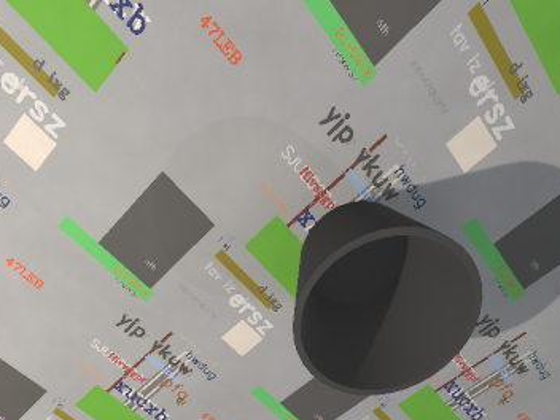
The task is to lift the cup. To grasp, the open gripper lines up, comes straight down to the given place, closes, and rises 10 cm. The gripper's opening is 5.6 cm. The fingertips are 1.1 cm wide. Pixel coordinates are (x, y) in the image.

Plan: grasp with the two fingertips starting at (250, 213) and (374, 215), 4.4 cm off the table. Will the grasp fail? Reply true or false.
true
